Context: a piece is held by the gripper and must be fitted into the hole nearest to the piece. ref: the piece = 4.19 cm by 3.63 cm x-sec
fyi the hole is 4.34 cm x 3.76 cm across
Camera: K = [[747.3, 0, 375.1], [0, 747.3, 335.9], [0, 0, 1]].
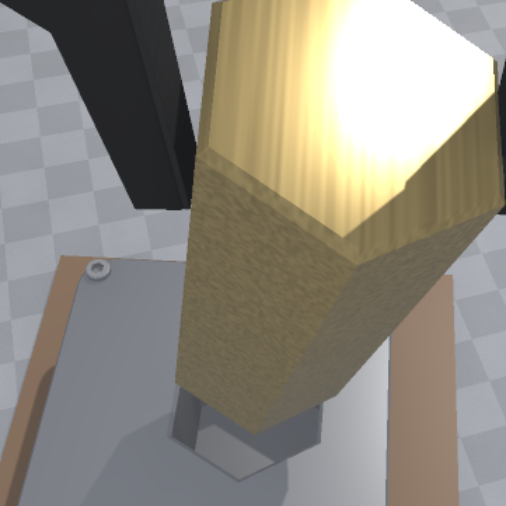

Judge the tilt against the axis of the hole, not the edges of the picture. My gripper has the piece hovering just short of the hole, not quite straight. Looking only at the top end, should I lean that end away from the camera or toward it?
Away from the camera.

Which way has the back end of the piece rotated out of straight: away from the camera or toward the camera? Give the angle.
Toward the camera, 13°

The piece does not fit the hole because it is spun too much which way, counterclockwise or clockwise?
counterclockwise

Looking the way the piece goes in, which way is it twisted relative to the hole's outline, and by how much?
Counterclockwise, 3°

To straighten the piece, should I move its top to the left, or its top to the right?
Top to the left

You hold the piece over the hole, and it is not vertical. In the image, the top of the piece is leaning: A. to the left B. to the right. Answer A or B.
B

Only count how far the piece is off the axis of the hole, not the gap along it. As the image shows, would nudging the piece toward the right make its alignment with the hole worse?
Yes

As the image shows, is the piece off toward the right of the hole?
Yes

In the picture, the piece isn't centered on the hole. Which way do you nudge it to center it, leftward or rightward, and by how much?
Leftward, 5.3 mm
